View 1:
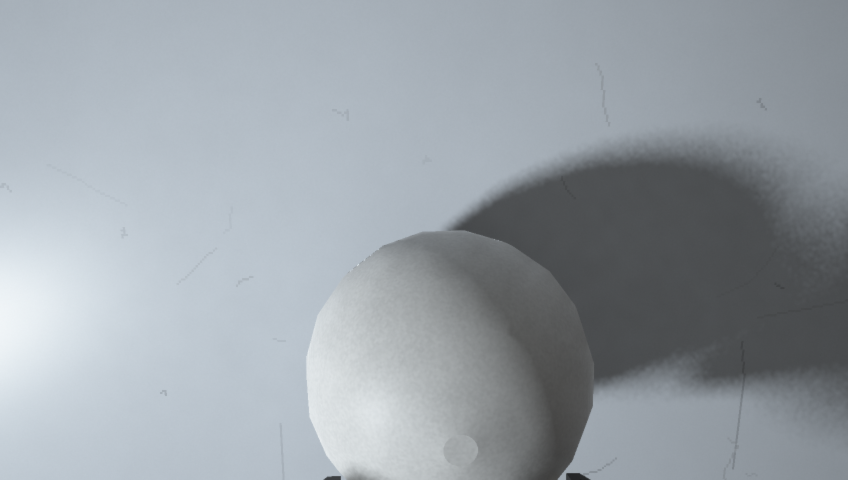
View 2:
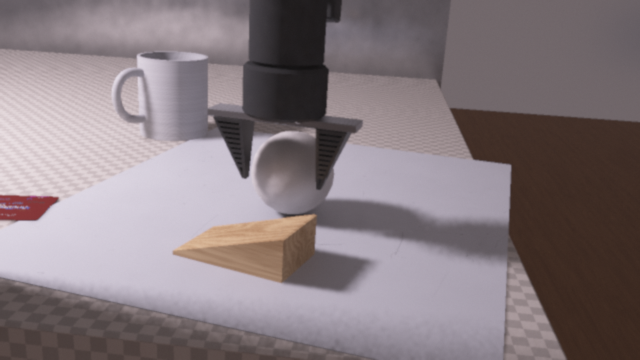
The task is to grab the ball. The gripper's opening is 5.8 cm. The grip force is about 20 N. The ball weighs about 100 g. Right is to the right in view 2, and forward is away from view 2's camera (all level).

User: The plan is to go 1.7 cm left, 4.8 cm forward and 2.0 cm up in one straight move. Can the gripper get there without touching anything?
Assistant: No
